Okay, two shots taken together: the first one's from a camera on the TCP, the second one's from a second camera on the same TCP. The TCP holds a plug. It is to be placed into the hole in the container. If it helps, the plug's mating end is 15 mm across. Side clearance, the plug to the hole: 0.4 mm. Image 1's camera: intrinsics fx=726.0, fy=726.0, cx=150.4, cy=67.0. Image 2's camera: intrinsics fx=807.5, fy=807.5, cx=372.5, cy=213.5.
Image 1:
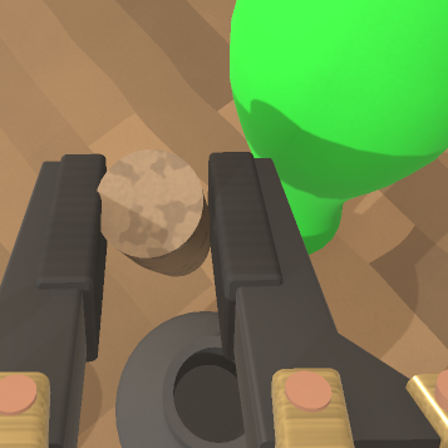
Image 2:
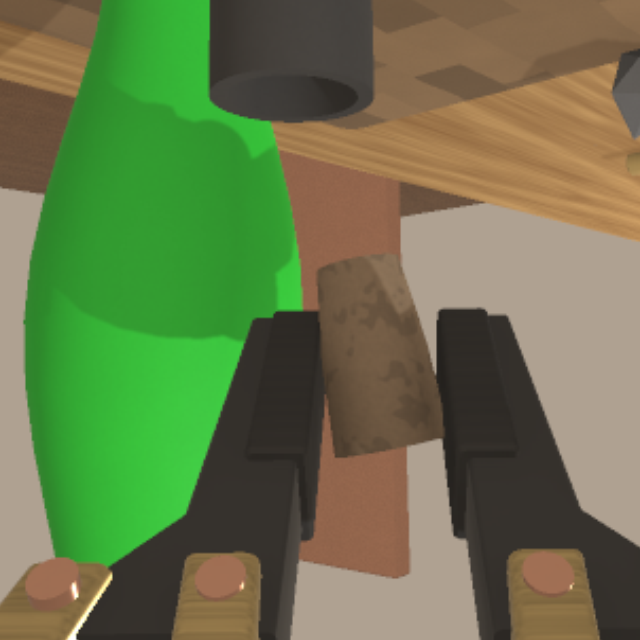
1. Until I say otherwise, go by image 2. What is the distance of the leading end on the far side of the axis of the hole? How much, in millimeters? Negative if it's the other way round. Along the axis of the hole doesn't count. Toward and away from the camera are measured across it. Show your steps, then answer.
Leading end at [357, 264], hole at [292, 98]
Gap along the axis ≈ 17.3 mm
Pushed straight in, it lands at [355, 147]
Its miss has a component of 49.3 px to the far side
Scale that way ≈ 2.2 px/mm
Offset = 49.3 / 2.2 = 22.4 mm
Answer: +22.4
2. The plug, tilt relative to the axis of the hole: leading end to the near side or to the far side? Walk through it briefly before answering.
If it were straight, the plug would be seen about 83° from end-on
It's seen about 80° from end-on
Its rear end leans 83 - 80 = 3° to the near side, so its leading end points to the far side
Answer: Far side
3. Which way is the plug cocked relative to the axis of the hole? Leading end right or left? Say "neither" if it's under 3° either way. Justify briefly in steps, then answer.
Leading end at [357, 264]
20 mm back along its center line: [384, 405]
If it were straight, that would be at [360, 407]
The difference has a component of 23.7 px right
At about 7.23 px/mm, that's 23.7 / 7.23 = 3.3 mm
Its rear end leans asin(3.3 / 20) = 9° that way, so its leading end points left
Answer: Left
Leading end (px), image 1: [176, 241]
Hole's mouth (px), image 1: [217, 393]
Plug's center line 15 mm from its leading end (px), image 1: [161, 220]
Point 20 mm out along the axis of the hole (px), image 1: [224, 381]
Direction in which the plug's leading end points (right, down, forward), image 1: [0.19, 0.43, 0.88]
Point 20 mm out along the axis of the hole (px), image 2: [292, 264]
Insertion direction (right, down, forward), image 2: [-0.02, -0.98, 0.18]
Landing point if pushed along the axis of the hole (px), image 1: [175, 265]
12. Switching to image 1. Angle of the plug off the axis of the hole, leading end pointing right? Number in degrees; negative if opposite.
+10
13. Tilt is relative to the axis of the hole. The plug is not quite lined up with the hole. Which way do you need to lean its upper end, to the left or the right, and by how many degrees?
To the right, 10°
